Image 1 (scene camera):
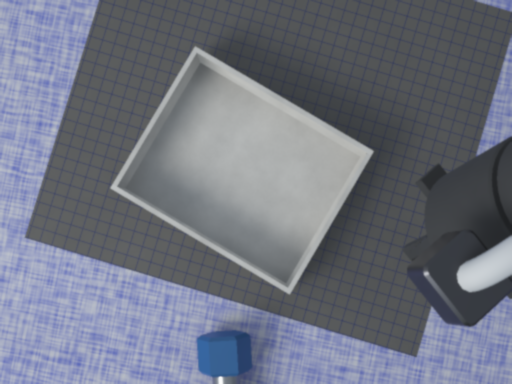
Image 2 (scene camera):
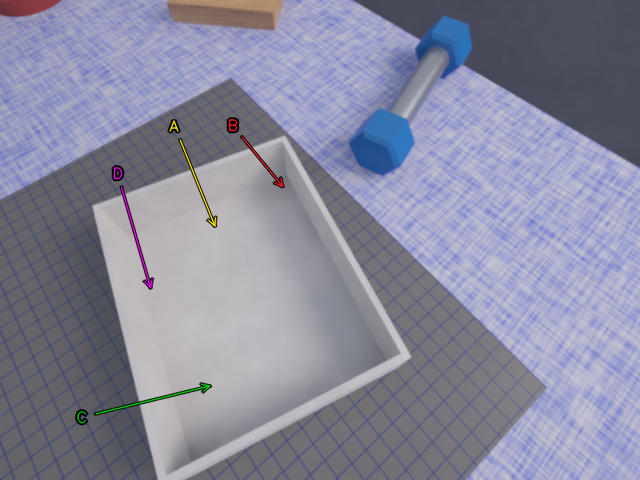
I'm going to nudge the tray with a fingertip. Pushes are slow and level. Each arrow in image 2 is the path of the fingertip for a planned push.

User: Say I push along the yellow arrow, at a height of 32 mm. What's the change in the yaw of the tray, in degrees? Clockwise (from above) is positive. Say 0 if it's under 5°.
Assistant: 0

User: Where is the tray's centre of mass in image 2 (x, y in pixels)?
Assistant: (245, 289)
